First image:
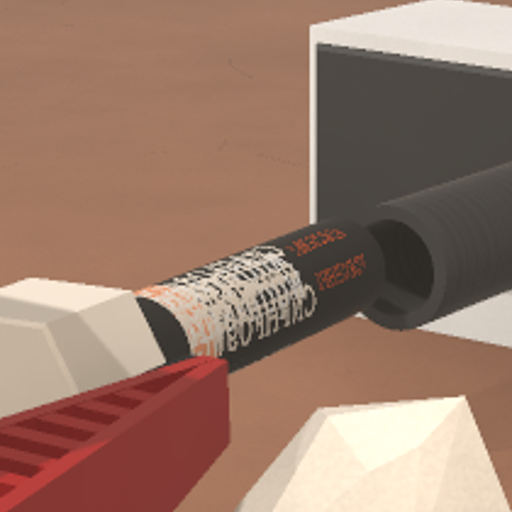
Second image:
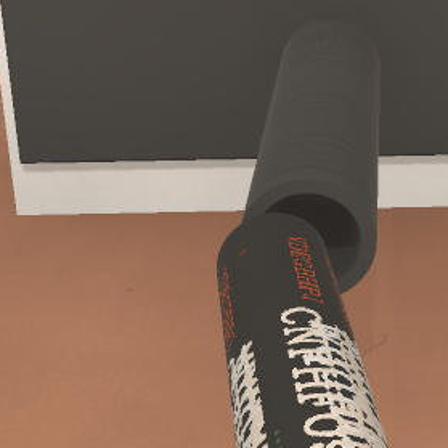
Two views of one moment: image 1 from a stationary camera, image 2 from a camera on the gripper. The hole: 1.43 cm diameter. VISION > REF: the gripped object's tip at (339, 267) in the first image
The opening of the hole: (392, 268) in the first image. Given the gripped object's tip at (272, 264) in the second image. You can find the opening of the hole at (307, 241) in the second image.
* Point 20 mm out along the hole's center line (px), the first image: (308, 298)
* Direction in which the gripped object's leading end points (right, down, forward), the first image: [0.29, -0.20, 0.94]
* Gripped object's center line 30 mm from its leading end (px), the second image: (301, 402)
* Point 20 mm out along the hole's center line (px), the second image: (296, 330)
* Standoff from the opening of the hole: 7 mm
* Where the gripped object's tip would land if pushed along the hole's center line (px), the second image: (277, 234)
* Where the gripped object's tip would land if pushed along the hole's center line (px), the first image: (369, 256)

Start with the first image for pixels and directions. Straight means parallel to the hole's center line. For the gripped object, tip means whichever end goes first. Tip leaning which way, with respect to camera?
Away from the camera.

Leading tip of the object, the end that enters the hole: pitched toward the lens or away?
Away

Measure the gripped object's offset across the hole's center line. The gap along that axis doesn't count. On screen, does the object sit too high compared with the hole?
Yes

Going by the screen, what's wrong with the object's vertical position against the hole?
It's high

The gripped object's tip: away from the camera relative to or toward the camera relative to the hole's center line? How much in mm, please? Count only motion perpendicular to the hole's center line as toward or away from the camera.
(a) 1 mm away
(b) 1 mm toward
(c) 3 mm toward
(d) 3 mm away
d

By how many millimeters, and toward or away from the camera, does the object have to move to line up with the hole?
3 mm toward the camera.
